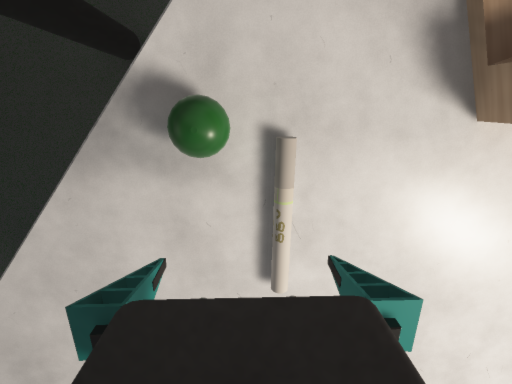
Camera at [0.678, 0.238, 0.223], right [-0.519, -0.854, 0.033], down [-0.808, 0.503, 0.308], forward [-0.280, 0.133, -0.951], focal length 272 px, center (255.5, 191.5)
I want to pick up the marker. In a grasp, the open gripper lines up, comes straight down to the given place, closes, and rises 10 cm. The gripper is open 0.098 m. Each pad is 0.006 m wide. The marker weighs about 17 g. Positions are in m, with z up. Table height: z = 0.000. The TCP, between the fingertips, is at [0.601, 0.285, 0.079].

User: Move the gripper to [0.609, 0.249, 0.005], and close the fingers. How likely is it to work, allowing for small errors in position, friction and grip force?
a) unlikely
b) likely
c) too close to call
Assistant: b

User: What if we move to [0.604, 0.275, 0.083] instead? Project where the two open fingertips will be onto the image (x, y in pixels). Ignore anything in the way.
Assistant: [174, 254] and [342, 252]

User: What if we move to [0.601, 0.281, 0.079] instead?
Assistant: [171, 259] and [333, 256]
